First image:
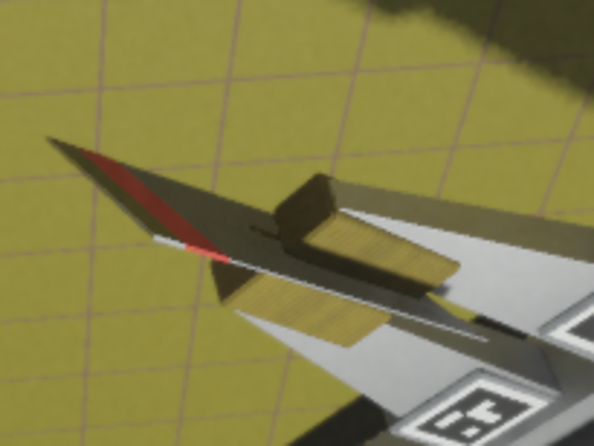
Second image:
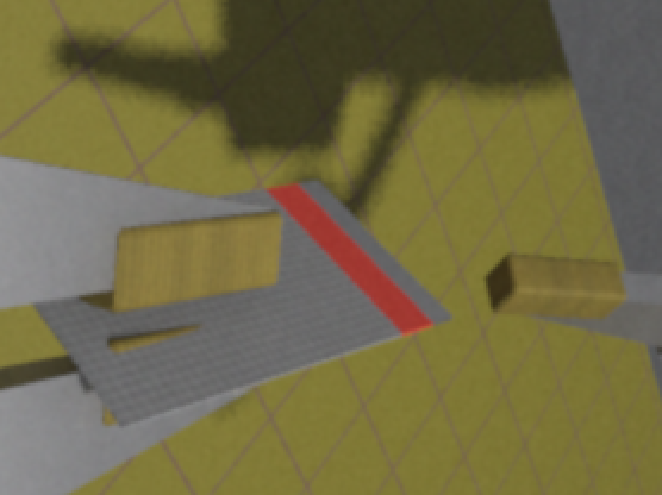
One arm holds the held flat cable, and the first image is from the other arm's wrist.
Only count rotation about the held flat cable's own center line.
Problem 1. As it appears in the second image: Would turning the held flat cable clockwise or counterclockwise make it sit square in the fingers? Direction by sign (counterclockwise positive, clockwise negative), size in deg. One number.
29.8
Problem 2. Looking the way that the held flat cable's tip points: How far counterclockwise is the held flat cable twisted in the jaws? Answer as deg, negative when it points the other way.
-29.8
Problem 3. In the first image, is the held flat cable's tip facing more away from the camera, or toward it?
Toward
